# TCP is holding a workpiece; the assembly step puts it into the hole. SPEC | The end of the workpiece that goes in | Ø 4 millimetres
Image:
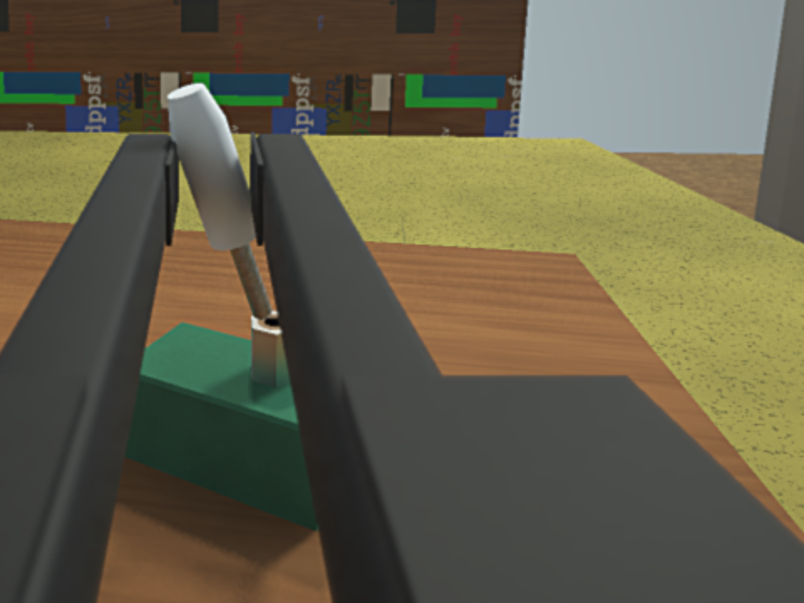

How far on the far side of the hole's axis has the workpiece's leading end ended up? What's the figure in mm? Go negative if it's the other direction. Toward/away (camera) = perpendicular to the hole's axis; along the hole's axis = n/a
-5
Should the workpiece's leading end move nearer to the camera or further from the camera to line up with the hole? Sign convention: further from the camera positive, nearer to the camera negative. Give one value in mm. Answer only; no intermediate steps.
5
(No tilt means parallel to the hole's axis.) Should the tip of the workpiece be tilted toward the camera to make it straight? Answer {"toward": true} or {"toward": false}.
{"toward": true}
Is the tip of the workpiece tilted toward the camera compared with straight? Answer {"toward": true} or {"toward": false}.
{"toward": false}
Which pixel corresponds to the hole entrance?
[274, 322]
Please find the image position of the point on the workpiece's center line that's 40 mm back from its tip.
[199, 130]
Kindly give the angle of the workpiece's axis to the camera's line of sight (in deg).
59.1°
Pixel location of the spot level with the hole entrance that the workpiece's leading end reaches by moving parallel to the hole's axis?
[263, 334]
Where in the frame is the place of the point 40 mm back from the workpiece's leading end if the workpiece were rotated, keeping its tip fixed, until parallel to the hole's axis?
[266, 114]
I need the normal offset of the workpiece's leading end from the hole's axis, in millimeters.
6 mm
